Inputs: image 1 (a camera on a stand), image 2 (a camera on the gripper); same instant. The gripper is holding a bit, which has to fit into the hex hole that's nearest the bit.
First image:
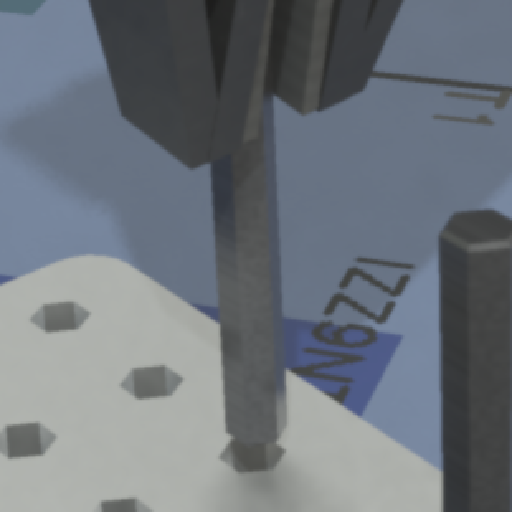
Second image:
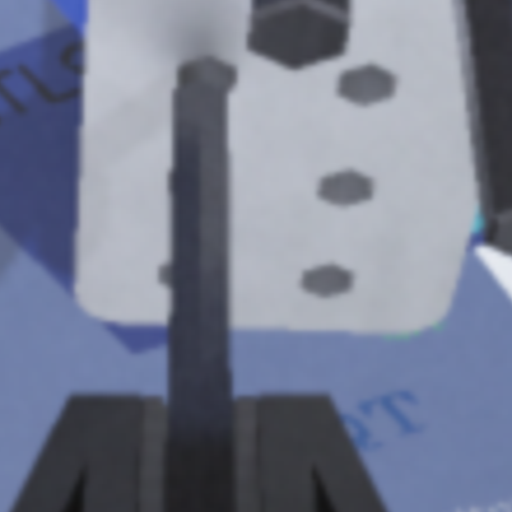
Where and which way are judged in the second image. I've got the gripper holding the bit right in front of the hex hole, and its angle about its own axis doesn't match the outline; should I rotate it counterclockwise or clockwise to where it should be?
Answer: Rotate it 4° clockwise.

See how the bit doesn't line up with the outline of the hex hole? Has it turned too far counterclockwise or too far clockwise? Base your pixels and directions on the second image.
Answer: counterclockwise
